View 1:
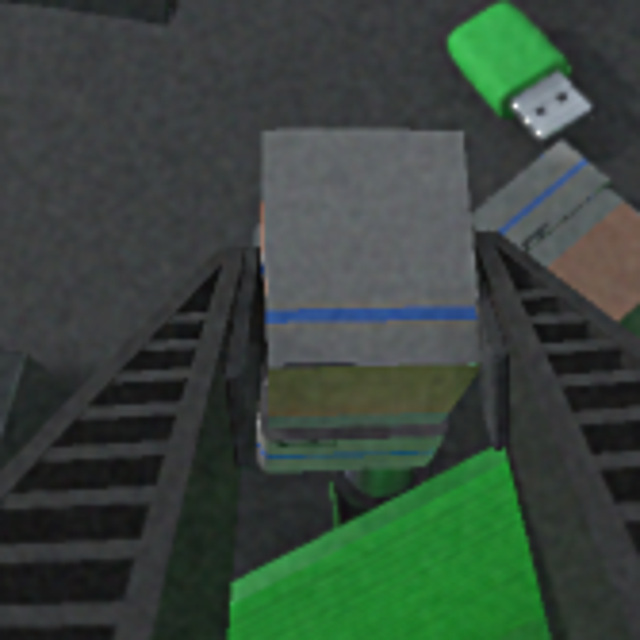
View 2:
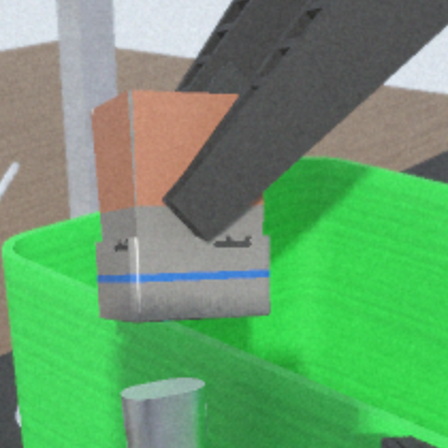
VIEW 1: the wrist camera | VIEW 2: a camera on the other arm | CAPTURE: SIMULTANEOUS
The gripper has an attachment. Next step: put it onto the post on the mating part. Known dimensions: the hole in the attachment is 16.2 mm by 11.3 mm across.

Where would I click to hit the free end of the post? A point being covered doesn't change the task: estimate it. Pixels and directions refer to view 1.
(377,382)
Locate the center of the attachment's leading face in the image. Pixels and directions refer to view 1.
(340,366)
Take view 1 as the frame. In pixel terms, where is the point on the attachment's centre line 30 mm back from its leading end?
(365,261)
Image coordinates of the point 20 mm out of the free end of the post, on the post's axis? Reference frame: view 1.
(373,307)
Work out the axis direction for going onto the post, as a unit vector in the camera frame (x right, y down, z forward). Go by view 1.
[-0.05, 0.47, 0.88]
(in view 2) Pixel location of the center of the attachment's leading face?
(183,317)
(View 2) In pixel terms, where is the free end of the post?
(162,388)
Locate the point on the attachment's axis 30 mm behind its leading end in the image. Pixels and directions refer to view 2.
(176,130)
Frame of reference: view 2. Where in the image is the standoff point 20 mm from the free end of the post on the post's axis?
(151,274)
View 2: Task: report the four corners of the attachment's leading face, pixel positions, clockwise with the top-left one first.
(97,318), (224,312), (273,315), (134,323)
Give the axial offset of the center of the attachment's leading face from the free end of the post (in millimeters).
13 mm
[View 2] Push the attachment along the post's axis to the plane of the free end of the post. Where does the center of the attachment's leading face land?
(189,389)
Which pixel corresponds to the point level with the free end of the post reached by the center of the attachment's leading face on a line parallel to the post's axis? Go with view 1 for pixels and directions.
(345,410)
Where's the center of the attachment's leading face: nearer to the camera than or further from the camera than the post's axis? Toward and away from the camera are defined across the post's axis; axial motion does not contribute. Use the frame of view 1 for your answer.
Nearer
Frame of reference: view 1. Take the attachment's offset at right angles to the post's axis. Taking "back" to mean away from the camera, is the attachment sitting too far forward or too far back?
too far forward
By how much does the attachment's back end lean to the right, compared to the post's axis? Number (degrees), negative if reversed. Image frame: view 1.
+7
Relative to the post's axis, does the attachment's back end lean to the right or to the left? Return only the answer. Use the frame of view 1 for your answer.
Right
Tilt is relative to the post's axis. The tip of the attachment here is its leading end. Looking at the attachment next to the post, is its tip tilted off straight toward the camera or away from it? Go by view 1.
Its tip is tilted off away from the camera.
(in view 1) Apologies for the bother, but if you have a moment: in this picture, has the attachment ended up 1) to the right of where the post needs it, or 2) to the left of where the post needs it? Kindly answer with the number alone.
2
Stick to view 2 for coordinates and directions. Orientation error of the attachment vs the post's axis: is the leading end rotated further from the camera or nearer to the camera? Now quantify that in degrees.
Nearer, 9 degrees
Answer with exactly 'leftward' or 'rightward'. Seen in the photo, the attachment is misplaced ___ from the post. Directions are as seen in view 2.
rightward
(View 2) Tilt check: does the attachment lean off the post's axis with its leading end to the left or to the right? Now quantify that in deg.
Left, 3 degrees
